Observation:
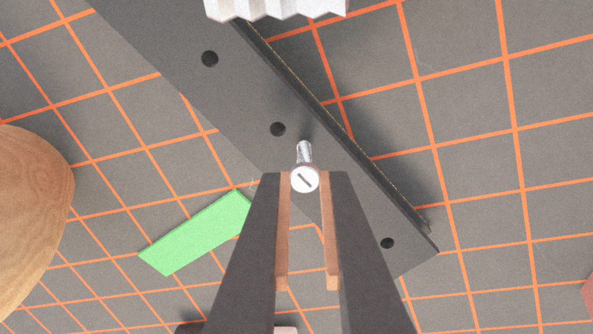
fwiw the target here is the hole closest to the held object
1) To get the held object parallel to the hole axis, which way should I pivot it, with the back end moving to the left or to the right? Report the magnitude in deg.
0°
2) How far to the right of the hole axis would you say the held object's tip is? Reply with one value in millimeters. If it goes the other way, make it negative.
7.4
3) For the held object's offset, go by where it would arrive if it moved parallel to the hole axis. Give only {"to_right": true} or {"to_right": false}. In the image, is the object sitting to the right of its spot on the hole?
{"to_right": true}
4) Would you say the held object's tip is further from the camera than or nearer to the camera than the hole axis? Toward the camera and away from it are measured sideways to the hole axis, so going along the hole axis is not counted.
Further
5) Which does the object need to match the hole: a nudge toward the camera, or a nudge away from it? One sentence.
It needs a nudge toward the camera.
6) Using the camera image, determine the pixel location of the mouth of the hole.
(277, 129)
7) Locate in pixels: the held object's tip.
(304, 146)
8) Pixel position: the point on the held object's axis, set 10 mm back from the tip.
(304, 164)
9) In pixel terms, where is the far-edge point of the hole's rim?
(277, 136)
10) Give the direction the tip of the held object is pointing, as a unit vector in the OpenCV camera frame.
[0.00, -0.49, 0.87]
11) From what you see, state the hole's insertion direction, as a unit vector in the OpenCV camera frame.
[0.00, -0.49, 0.87]
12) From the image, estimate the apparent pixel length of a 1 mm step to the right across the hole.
3.7
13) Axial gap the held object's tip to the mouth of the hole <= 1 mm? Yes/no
Yes
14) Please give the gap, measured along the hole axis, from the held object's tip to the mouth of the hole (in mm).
0.4 mm
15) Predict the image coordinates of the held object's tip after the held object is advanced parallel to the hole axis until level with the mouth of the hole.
(304, 145)
